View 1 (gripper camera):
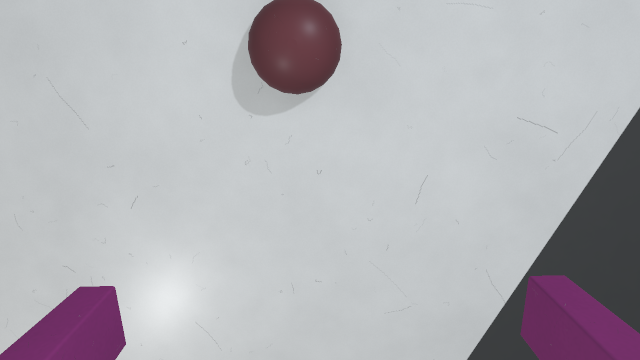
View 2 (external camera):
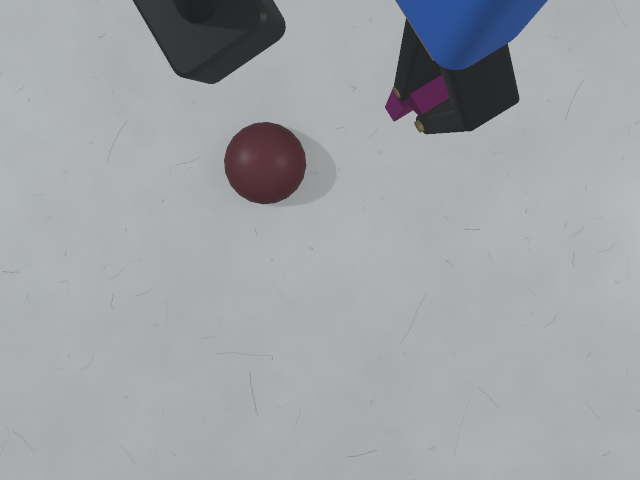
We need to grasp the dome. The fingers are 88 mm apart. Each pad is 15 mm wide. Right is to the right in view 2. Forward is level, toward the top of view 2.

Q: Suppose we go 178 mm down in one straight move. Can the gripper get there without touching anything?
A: No.
